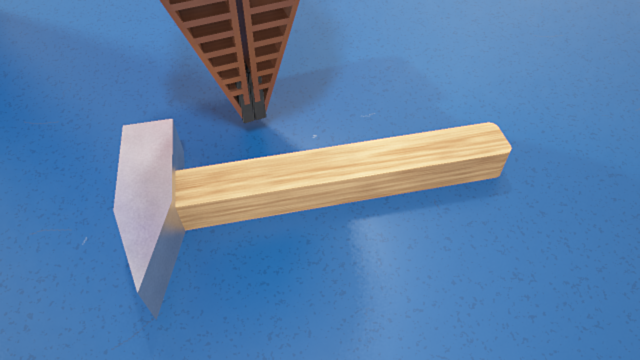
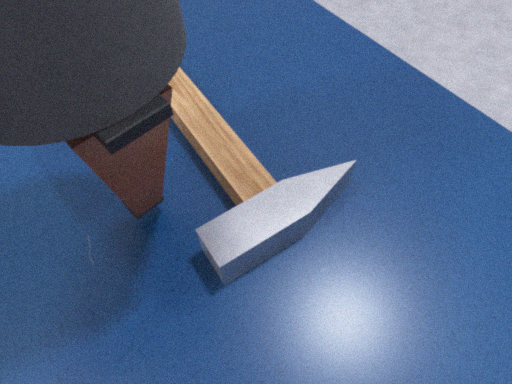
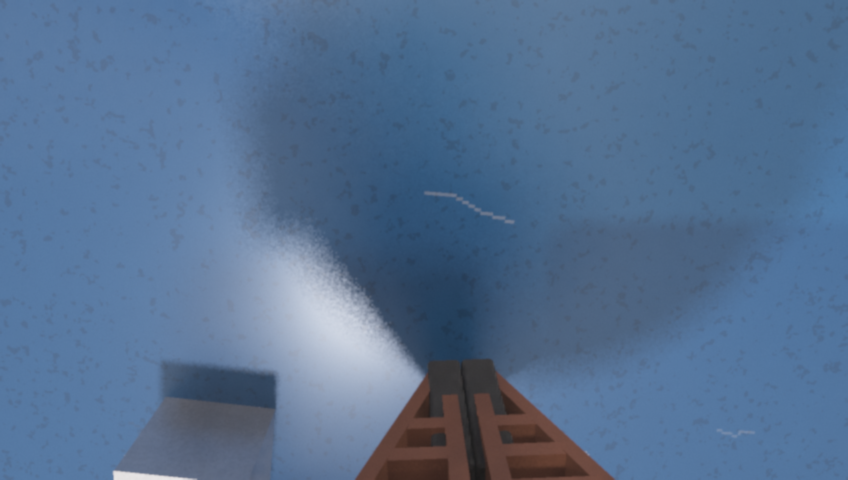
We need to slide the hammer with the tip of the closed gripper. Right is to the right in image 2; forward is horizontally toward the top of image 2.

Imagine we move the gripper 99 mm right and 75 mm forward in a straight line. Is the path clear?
No.
